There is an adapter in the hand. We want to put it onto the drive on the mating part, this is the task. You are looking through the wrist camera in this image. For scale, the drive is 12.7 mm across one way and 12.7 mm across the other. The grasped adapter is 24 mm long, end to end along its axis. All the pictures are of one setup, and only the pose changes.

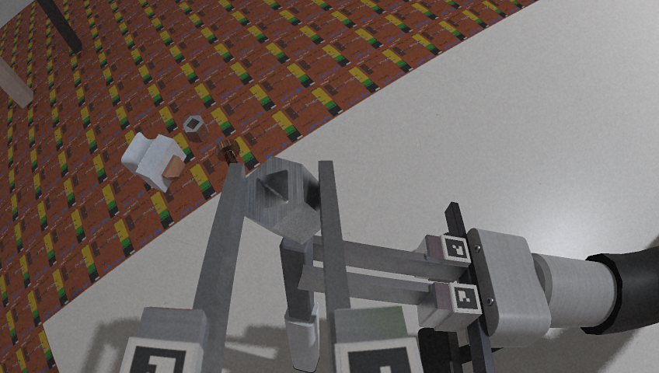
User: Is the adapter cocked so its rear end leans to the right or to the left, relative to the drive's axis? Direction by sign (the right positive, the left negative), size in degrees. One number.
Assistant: -24.7
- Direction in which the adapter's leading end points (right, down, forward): [0.36, 0.39, 0.85]
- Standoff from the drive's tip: 2.09 cm

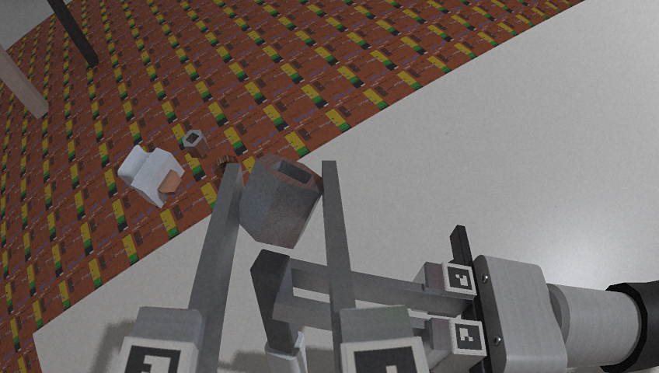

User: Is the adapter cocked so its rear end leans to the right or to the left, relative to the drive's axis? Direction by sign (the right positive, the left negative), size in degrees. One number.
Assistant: 27.0
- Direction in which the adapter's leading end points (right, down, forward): [-0.41, 0.86, 0.31]
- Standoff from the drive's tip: 1.56 cm

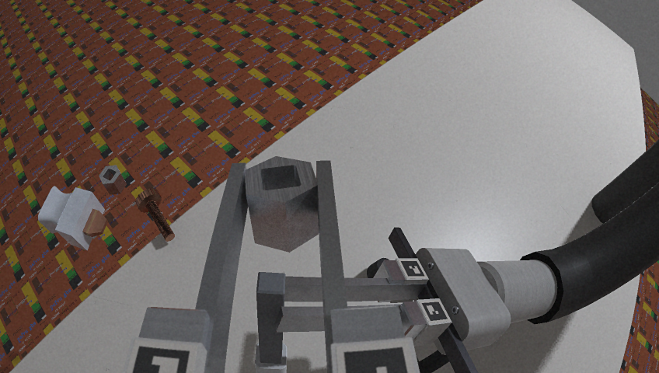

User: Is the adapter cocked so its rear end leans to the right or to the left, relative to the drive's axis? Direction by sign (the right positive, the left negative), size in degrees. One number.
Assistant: -6.5
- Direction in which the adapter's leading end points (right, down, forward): [-0.01, 0.80, 0.61]
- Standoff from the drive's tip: 3.24 cm

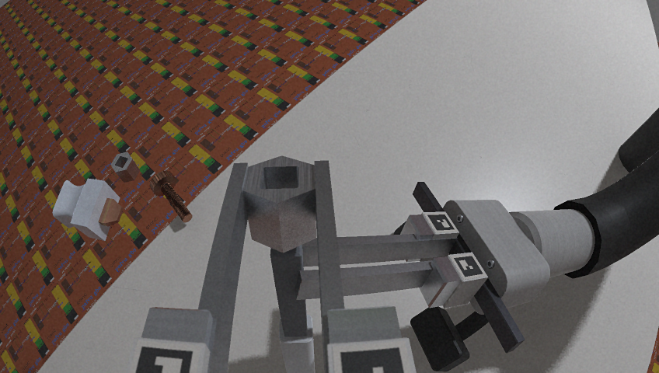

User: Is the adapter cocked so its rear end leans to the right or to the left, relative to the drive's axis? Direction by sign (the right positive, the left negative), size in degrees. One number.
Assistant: 0.0
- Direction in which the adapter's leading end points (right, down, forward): [-0.01, 0.80, 0.61]
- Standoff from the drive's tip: 0.95 cm

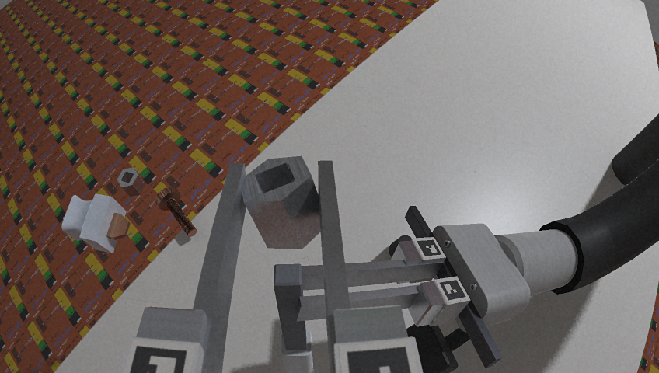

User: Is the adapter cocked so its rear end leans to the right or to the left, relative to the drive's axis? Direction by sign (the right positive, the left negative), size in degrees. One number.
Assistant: -14.2
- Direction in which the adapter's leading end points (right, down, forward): [0.23, 0.76, 0.60]
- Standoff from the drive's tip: 3.30 cm

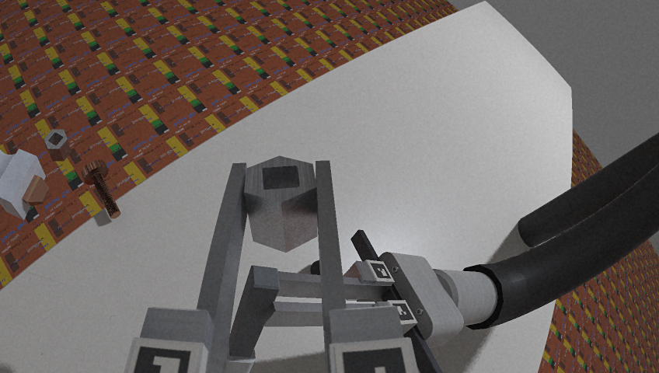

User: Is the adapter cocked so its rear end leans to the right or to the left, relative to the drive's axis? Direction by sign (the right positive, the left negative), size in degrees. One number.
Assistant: -18.9
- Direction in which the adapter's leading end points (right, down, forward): [-0.01, 0.80, 0.61]
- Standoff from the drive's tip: 3.05 cm

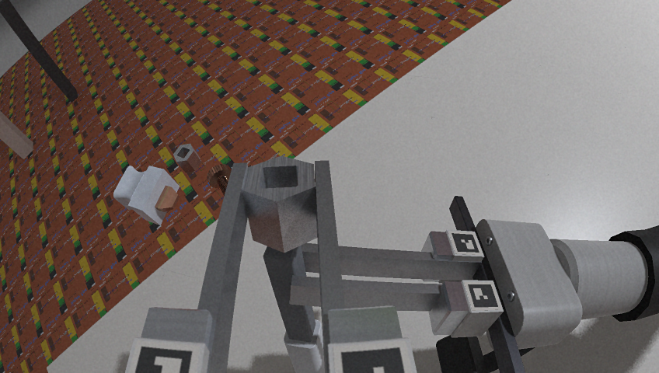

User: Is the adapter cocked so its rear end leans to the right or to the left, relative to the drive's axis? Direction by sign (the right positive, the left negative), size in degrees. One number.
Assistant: 3.1
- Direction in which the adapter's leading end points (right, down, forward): [0.01, 0.81, 0.59]
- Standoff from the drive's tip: 0.95 cm

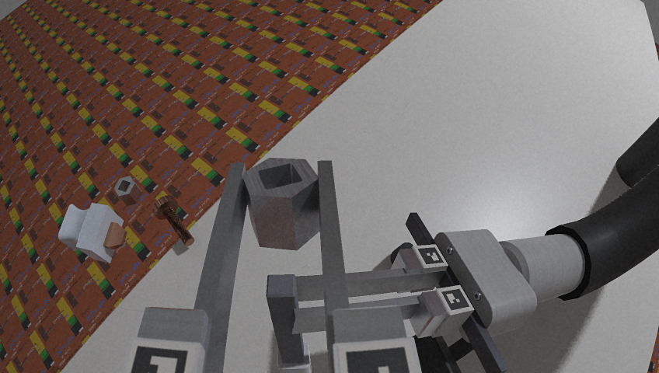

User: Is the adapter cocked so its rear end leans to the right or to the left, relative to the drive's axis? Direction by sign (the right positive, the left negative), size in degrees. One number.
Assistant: -0.7
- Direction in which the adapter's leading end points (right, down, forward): [0.02, 0.82, 0.57]
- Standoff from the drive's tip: 3.00 cm
